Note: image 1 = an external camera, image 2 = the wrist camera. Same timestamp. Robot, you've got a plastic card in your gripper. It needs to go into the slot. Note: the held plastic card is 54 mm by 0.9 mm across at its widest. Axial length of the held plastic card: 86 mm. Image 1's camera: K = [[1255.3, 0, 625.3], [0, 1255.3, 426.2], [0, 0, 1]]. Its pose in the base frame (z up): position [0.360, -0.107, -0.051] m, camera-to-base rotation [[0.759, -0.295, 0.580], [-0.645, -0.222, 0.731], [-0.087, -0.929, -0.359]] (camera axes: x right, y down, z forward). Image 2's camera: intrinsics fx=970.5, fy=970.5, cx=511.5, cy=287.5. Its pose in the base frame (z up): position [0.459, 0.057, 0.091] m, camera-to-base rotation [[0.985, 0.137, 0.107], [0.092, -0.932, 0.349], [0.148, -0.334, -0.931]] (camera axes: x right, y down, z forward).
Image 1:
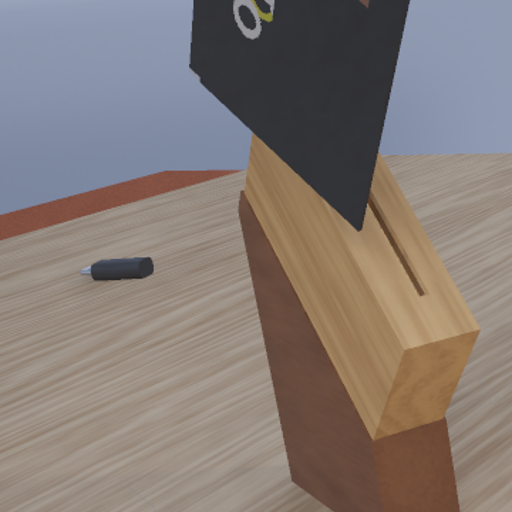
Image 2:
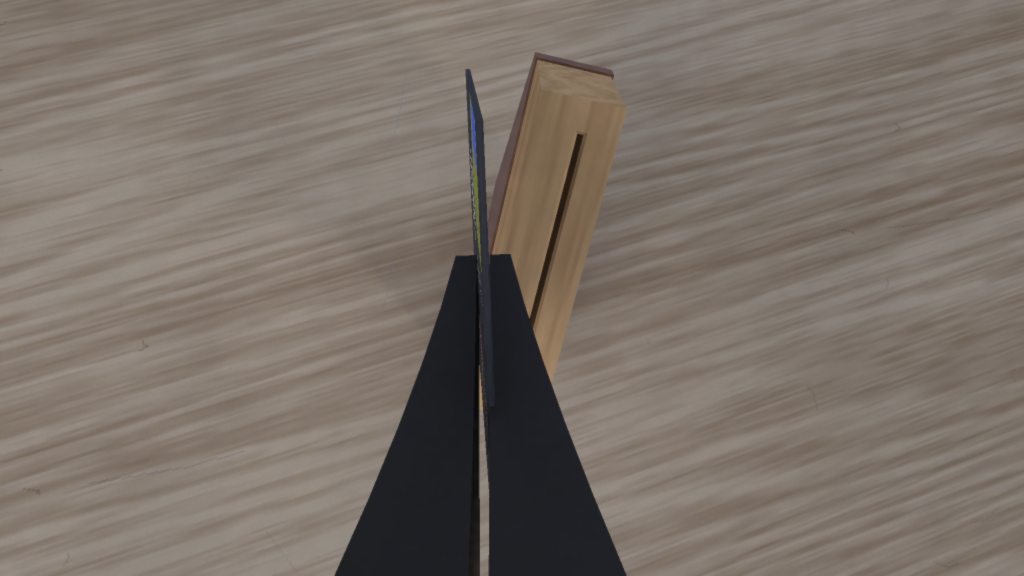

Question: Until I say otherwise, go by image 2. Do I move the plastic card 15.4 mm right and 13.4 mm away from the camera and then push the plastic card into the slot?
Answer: Not yet. Swing the plastic card's back end 4° left and 6° away from the camera, pivoting on its tip. Turn it 15° clockwise, as seen from its back end. Then make that move, and push it straight in.
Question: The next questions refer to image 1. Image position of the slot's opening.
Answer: (367, 194)
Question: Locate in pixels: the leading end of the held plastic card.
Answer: (273, 149)
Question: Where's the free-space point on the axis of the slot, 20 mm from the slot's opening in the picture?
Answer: (384, 128)
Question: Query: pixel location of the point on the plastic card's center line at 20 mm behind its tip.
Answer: (283, 68)
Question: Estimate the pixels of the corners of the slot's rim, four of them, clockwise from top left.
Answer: (314, 105), (319, 104), (423, 289), (418, 290)
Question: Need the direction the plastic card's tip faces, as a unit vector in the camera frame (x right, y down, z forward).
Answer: [-0.31, 0.62, 0.73]
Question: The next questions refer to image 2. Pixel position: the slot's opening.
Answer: (548, 258)
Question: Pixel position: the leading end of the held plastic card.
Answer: (473, 207)
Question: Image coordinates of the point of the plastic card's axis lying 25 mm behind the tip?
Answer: (476, 236)
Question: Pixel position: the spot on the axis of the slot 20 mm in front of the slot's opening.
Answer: (551, 295)
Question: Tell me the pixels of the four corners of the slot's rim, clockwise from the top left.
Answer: (576, 139), (582, 140), (523, 367), (517, 366)
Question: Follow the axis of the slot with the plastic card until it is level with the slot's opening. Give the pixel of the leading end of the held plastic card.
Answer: (475, 196)
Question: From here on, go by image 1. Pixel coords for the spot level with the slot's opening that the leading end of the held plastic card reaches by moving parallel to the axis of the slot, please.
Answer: (269, 174)
